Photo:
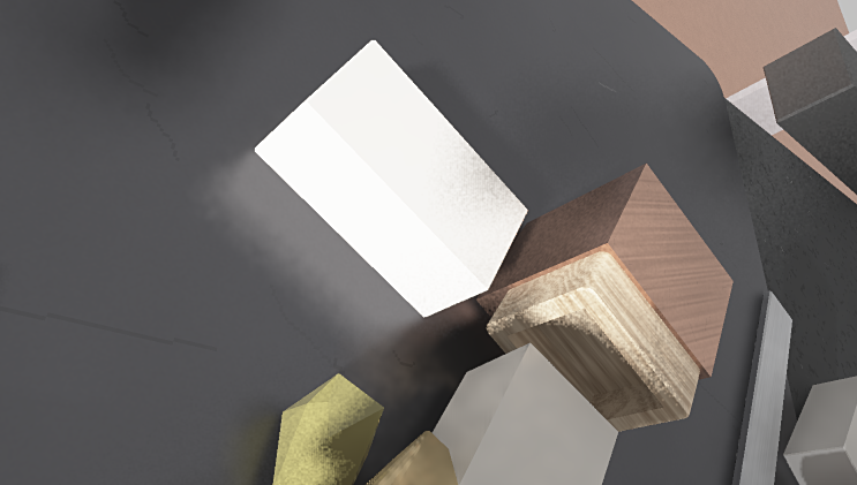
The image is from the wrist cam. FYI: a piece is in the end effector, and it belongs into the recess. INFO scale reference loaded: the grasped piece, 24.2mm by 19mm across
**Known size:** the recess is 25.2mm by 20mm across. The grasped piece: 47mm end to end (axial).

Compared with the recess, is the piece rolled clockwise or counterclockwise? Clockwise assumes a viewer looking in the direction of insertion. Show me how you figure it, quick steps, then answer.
Across its leading end, its midline runs from (497,356) to (582,441)
Matched to the recess, that would run from (501,355) to (578,442)
So it's rolled about 5° counterclockwise
Answer: counterclockwise
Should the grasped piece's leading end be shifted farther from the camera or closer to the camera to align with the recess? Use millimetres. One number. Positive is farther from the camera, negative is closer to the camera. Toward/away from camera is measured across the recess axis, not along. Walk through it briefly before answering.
Leading end at (540,399), recess at (582,370)
Gap along the axis ≈ 6.4 mm
Pushed straight in, it lands at (552,375)
Its miss has a component of 18.4 px farther from the camera
Scale that way ≈ 3.32 px/mm
Offset = 18.4 / 3.32 = 5.5 mm
Answer: -5.5
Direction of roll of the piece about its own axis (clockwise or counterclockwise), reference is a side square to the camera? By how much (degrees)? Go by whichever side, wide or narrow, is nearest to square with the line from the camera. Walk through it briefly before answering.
Across its leading end, its midline runs from (497,356) to (582,441)
Square to the camera, that would run from (483,371) to (599,428)
So it's rolled about 30° clockwise
Answer: clockwise, 30°
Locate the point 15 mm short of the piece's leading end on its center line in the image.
(512,464)
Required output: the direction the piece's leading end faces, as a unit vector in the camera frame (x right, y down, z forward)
[0.40, -0.55, 0.73]
